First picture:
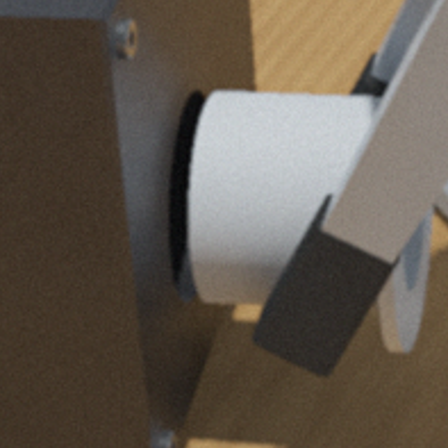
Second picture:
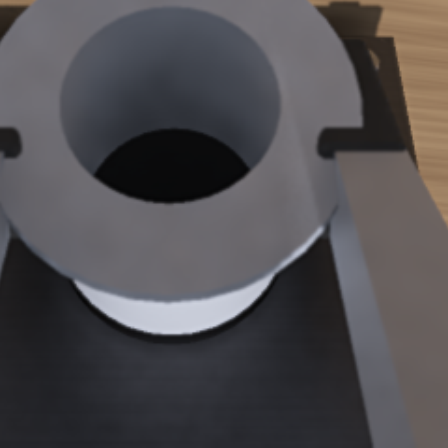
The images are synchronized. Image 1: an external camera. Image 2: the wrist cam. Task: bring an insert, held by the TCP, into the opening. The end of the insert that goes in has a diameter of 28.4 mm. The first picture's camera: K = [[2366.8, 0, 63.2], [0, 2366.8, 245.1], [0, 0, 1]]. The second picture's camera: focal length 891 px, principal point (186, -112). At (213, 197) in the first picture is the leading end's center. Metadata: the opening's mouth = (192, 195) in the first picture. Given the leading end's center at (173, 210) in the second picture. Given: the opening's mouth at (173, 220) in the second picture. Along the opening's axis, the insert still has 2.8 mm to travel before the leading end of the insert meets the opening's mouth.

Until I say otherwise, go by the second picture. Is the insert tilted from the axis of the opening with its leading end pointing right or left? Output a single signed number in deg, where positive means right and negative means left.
0
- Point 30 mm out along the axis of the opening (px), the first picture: (415, 206)
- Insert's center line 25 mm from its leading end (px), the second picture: (170, 107)
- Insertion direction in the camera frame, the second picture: [0.00, 0.69, 0.73]
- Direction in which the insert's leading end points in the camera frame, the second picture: [0.00, 0.69, 0.73]
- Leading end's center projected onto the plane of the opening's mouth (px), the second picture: (173, 220)
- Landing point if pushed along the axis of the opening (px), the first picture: (192, 196)
